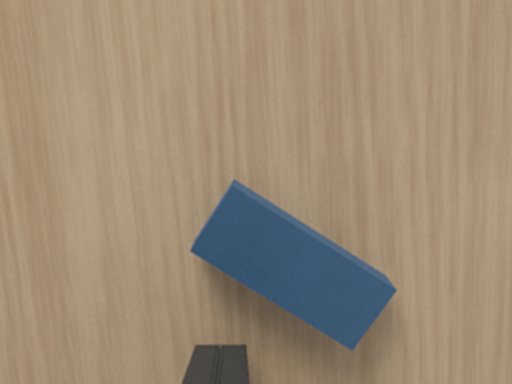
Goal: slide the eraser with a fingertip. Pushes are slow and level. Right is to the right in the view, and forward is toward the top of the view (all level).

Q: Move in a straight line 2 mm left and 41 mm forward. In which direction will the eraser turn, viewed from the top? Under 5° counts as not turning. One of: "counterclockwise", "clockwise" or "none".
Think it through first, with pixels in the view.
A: The push goes from (221, 365) to (213, 228).
In the view, it goes mostly up.
The center of mass is at (292, 263).
The push's line passes left of the center of mass.
Pushing up, left of the center of mass, turns it clockwise.
Answer: clockwise
